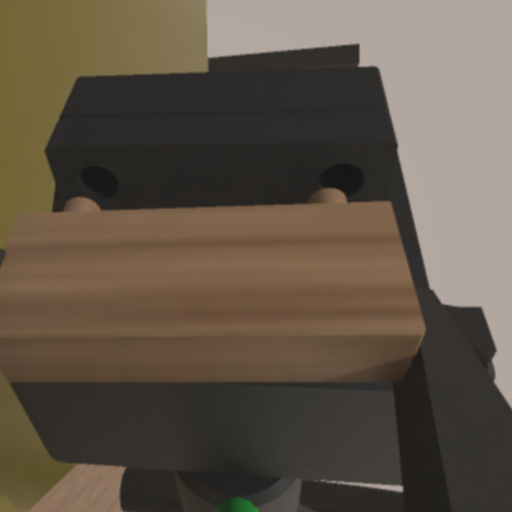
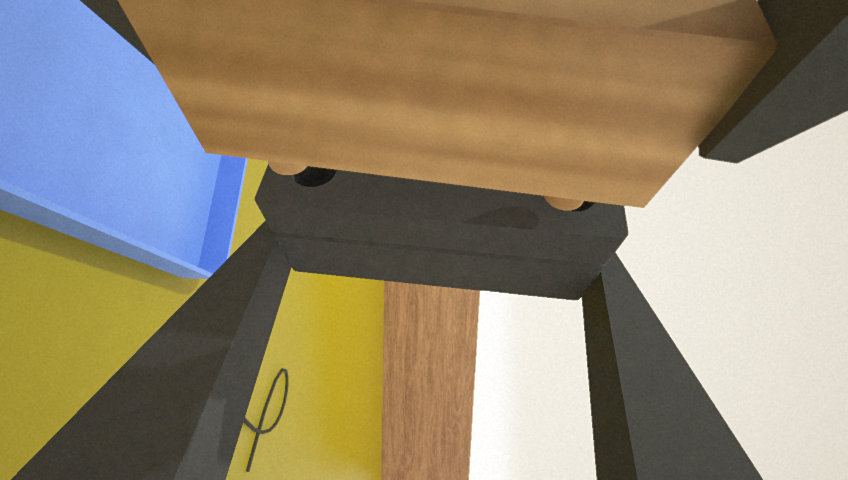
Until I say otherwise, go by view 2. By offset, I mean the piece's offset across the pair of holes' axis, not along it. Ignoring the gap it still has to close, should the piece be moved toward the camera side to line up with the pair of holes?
No

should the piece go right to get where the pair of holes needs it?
yes

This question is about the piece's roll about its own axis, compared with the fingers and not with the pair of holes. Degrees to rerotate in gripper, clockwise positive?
+6.3°

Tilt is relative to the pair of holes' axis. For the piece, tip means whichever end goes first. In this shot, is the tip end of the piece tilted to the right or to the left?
It's tilted to the left.
